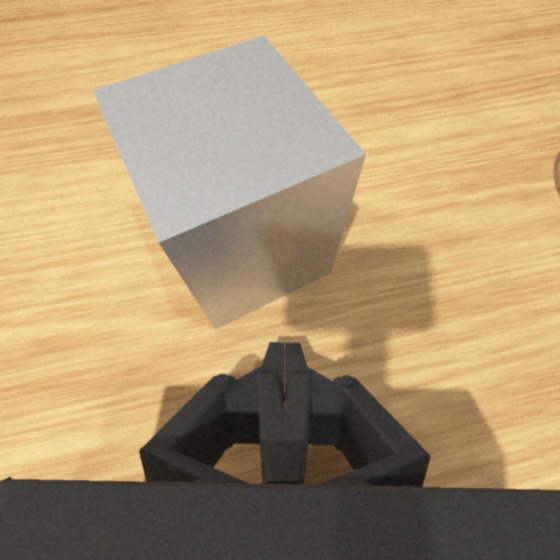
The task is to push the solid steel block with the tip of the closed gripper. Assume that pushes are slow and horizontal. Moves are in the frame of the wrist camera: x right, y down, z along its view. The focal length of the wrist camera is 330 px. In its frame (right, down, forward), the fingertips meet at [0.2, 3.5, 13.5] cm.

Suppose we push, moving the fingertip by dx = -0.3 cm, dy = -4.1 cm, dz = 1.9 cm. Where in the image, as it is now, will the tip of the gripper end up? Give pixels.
[276, 267]

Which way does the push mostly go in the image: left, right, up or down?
up

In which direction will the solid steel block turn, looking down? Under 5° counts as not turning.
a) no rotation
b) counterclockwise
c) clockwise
b

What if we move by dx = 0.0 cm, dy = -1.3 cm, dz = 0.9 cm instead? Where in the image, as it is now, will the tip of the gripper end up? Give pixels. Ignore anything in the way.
[284, 330]

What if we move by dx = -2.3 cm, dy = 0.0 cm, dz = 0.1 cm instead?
[228, 365]
